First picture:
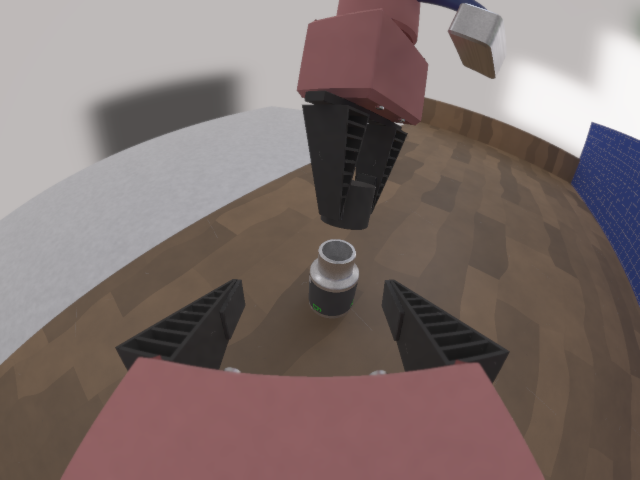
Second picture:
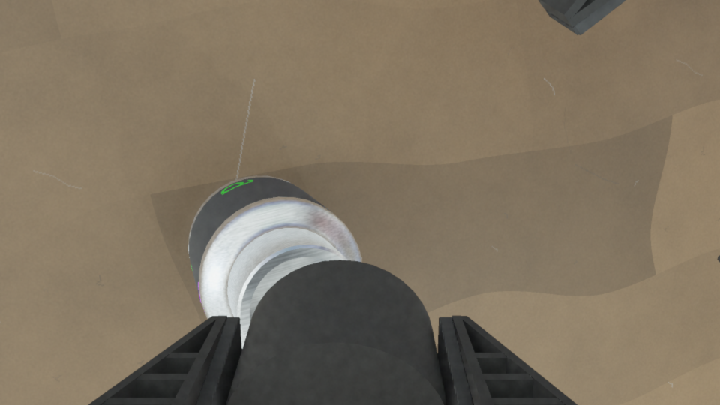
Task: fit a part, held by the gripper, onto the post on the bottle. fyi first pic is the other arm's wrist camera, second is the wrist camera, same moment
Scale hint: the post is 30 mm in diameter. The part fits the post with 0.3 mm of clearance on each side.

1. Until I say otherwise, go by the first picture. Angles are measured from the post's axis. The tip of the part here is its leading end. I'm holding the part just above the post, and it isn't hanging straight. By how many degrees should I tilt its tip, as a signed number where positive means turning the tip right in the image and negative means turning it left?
3°
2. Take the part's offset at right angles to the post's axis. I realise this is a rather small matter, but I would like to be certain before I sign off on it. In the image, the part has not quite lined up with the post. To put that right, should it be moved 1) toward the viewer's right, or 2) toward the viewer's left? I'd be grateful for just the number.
2
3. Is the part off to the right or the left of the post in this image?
The right
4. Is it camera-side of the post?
Yes.
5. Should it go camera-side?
No.
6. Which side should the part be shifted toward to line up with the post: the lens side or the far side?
the far side
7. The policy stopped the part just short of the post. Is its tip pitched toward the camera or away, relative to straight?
Its tip is pitched toward the camera.
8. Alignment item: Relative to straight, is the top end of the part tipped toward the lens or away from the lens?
The top end is tipped 19° away from the lens.
